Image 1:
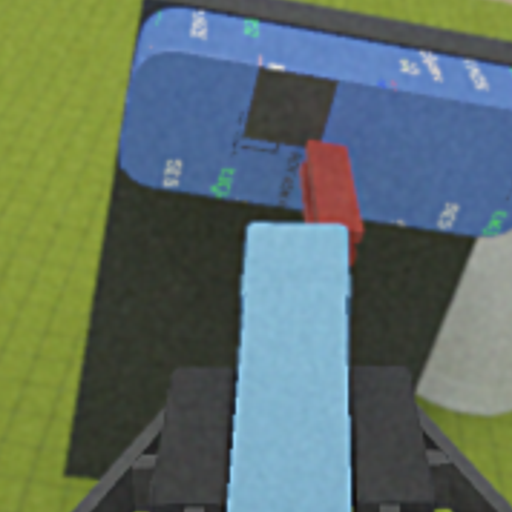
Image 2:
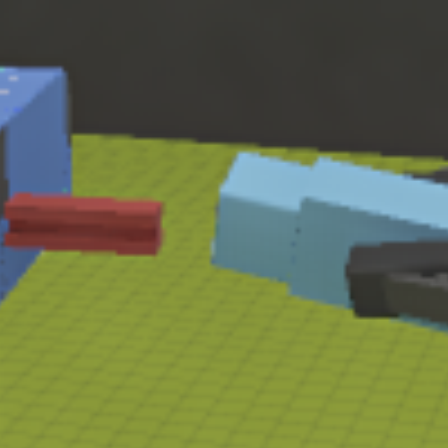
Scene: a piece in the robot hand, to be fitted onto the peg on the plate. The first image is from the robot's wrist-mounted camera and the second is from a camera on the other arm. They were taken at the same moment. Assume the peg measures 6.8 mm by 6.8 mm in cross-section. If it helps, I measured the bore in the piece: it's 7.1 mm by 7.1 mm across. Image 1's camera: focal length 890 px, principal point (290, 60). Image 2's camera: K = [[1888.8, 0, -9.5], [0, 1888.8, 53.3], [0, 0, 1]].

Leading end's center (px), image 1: (297, 256)
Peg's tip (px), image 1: (336, 246)
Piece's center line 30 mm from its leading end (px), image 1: (291, 468)
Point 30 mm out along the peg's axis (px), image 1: (360, 405)
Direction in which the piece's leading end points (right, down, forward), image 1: [0.03, -0.59, 0.81]
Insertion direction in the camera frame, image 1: [-0.05, -0.46, 0.88]
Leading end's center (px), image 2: (225, 207)
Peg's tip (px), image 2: (159, 228)
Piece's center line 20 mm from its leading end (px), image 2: (360, 238)
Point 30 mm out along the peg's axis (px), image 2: (357, 240)
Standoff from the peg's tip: 12 mm
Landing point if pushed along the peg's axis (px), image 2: (147, 203)
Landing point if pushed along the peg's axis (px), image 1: (292, 204)

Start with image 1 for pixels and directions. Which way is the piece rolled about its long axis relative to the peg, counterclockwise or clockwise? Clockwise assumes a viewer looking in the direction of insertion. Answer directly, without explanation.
Counterclockwise

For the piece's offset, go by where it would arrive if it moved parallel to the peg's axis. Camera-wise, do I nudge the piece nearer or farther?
farther

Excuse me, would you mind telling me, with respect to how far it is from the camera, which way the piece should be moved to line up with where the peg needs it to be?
Farther from the camera

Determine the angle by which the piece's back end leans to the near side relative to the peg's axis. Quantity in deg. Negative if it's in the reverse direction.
-8

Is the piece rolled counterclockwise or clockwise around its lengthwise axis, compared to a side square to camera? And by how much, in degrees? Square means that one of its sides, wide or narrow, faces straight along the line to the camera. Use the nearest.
Counterclockwise, 1°

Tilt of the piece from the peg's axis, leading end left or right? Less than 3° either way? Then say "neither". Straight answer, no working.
Right

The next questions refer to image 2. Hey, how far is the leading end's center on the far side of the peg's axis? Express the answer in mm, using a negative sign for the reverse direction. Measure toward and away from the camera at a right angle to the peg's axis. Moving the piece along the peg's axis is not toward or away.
-10
